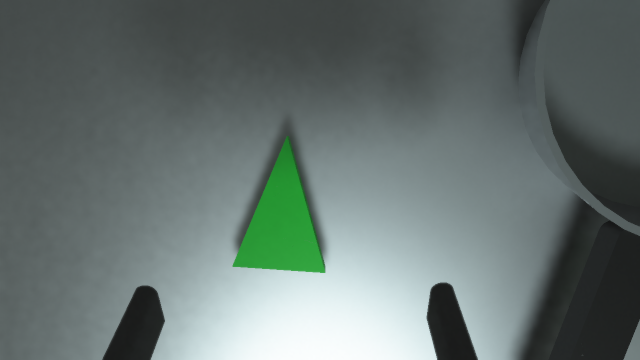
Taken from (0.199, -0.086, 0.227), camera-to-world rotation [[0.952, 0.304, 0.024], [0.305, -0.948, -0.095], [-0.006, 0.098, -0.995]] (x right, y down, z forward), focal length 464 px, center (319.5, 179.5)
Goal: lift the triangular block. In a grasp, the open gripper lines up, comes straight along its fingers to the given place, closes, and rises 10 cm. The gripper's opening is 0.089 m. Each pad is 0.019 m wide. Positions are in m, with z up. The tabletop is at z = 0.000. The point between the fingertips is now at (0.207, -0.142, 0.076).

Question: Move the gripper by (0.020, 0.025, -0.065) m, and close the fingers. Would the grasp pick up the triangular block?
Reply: No

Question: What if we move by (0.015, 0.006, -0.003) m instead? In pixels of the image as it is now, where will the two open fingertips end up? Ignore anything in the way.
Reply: (211, 298) and (472, 295)
